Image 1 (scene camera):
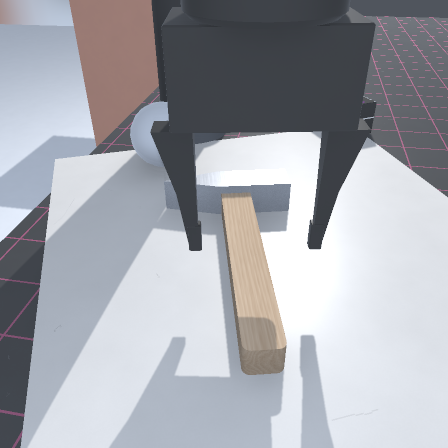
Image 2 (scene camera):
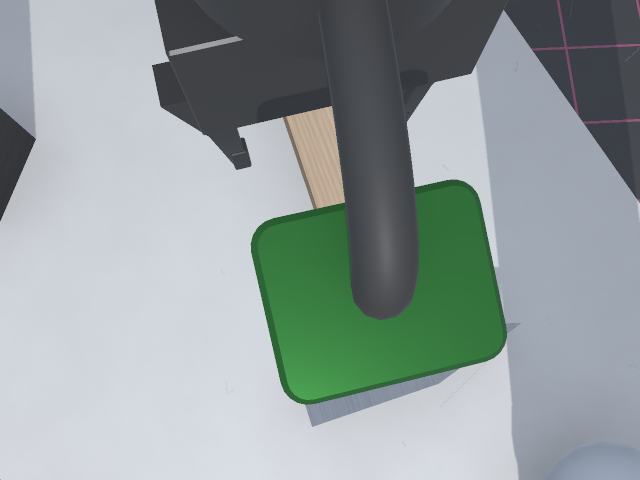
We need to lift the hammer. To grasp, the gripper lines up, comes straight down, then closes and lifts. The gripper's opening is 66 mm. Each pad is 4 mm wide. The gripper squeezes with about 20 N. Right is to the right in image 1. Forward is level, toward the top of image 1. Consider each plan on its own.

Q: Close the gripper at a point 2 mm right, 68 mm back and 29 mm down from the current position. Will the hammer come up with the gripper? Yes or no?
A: No

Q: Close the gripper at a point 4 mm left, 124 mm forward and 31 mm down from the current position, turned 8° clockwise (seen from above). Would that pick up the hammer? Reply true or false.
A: false

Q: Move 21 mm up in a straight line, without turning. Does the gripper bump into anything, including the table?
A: No

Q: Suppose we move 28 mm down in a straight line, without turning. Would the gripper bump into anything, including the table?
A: No.
